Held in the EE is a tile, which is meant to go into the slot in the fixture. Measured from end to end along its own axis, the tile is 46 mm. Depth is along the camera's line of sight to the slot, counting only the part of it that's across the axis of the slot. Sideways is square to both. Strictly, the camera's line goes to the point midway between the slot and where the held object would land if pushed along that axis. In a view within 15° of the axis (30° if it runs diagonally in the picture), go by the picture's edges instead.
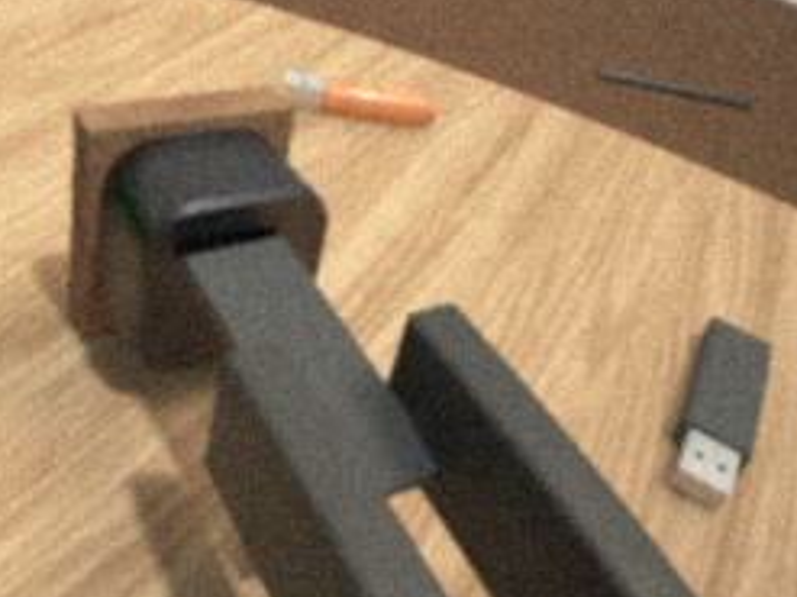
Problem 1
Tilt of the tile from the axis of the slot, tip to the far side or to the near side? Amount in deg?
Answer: near side, 8°

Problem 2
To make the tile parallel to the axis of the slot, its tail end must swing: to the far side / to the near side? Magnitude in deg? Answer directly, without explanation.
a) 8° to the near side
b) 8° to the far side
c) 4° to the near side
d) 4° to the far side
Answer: a
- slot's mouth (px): x=226, y=242
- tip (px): x=232, y=252
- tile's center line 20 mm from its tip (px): x=294, y=346
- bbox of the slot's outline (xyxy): [172, 225, 278, 260]
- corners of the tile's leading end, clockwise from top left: x=184, y=256, x=281, y=235, x=277, y=248, x=181, y=270
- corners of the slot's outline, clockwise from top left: x=174, y=241, x=278, y=225, x=275, y=243, x=172, y=260
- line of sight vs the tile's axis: 52°
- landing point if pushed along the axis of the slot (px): x=226, y=243
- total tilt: 8°
